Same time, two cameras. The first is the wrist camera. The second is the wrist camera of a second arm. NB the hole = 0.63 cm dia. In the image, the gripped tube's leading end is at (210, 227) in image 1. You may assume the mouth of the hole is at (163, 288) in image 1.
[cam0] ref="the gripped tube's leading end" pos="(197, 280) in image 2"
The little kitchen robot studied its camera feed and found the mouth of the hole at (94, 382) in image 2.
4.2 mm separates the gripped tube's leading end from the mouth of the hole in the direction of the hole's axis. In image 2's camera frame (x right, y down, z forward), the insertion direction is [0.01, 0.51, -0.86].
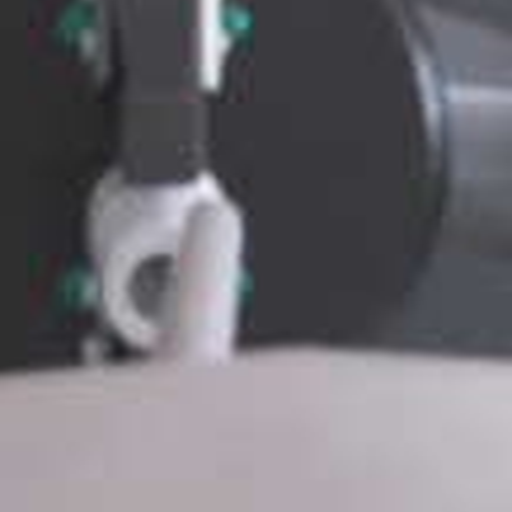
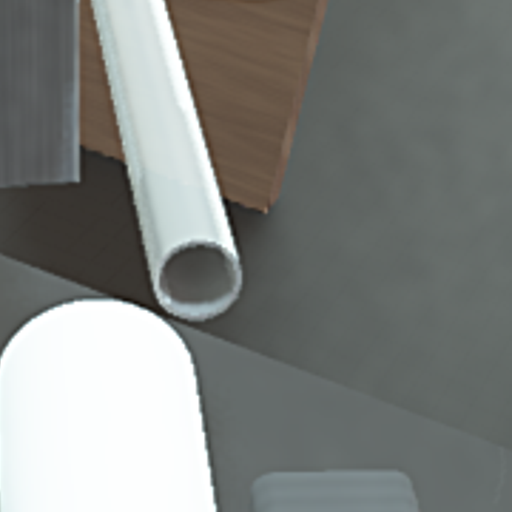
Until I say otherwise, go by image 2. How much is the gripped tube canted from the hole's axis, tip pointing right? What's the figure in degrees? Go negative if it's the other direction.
2
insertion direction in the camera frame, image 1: [0.01, -0.09, 1.00]

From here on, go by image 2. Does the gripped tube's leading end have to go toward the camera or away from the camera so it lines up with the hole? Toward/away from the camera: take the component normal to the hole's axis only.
away

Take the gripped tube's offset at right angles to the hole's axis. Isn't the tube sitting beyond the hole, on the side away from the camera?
No
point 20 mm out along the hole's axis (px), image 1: (168, 334)
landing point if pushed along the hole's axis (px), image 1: (208, 219)
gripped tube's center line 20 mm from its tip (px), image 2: (161, 138)
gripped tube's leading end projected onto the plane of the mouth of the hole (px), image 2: (204, 319)
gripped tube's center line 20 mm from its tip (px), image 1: (203, 273)
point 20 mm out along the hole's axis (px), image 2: (78, 207)

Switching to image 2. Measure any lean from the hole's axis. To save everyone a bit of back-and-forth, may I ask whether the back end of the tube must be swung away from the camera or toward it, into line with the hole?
Toward

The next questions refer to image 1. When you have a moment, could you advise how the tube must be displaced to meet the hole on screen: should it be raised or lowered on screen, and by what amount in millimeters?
Lowered, 5.9 mm

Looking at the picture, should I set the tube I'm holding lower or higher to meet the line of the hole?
lower

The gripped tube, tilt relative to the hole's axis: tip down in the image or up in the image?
up

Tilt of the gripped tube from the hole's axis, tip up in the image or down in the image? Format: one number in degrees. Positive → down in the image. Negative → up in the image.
-2

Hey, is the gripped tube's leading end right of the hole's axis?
yes
